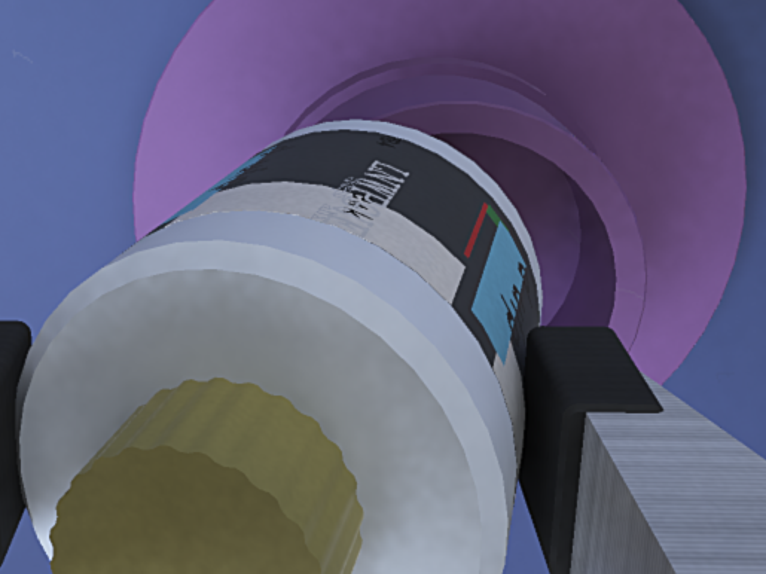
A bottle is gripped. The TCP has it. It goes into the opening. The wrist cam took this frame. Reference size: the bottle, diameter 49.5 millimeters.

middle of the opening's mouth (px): [451, 290]
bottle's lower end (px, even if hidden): [367, 283]
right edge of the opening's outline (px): [613, 252]
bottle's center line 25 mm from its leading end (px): [322, 356]
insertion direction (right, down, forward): [0.03, -0.23, 0.97]
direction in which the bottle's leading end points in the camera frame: [0.31, -0.22, 0.93]
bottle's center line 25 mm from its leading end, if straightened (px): [379, 362]
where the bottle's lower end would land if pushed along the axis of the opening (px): [363, 253]
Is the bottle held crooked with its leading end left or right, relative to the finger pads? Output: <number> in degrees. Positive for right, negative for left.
16
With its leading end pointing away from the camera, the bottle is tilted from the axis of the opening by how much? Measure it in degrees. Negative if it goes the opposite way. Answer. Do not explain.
5
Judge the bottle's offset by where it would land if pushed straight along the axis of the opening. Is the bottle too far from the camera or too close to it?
Too close to the camera, by 9.5 mm.
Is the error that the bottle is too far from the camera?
No
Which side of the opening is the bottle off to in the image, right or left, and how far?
Left, 12.0 mm
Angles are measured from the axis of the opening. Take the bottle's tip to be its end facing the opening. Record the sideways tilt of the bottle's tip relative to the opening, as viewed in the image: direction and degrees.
Right, 15°
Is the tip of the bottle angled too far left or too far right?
Too far right
